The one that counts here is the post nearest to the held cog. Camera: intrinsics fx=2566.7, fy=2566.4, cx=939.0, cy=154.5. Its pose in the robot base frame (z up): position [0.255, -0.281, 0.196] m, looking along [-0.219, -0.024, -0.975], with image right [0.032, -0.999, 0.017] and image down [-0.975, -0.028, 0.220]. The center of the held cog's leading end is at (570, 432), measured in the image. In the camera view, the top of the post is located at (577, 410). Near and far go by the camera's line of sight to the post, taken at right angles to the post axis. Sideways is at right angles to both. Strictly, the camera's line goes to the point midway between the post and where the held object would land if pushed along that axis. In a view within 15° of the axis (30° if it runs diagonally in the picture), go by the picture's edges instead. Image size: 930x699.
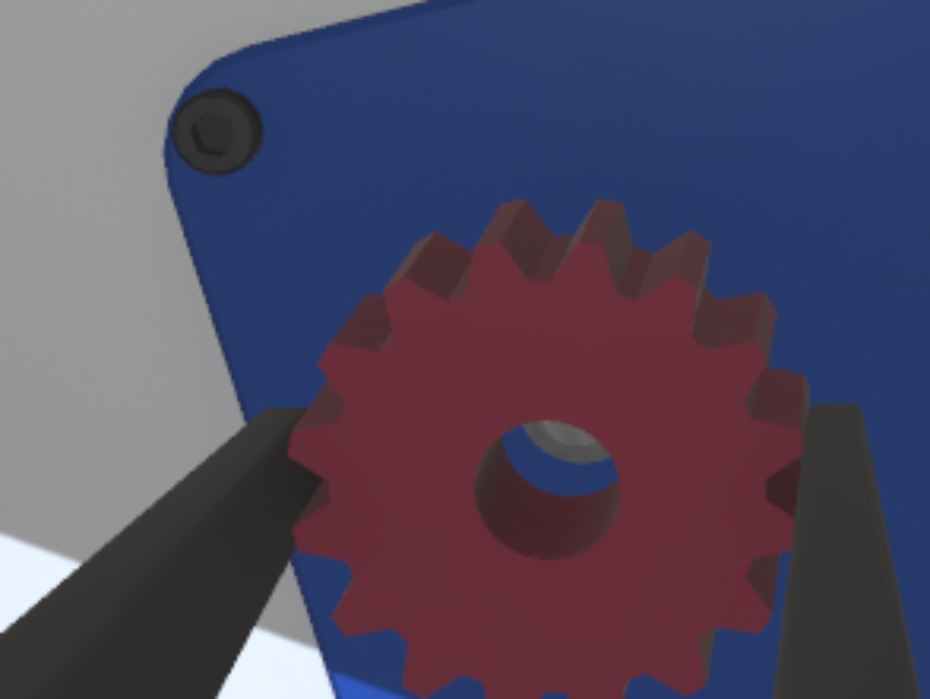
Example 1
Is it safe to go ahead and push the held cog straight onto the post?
Yes. It's lined up and straight, so slide it straight on.
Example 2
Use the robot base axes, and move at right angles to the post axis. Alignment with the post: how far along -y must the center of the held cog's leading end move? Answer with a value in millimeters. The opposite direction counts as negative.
0.0
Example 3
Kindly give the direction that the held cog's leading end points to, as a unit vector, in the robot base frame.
[0.00, 0.00, -1.00]
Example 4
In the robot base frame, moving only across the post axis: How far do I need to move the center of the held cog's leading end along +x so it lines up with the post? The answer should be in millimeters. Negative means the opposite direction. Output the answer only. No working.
0.1
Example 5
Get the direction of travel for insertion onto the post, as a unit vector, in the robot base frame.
[0.00, 0.00, -1.00]
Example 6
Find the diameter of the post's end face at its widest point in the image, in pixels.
75
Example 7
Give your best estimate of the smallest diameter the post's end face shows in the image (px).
71
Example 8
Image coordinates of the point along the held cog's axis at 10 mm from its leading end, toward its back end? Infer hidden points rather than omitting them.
(550, 484)
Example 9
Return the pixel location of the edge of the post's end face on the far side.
(565, 444)
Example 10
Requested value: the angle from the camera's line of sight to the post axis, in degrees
20
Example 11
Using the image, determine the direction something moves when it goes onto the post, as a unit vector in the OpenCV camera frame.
[-0.02, -0.22, 0.98]
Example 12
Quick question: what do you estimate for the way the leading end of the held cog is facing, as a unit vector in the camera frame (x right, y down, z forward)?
[-0.02, -0.22, 0.98]
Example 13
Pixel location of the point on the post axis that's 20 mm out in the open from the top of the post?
(537, 516)
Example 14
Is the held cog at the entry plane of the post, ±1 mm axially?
No
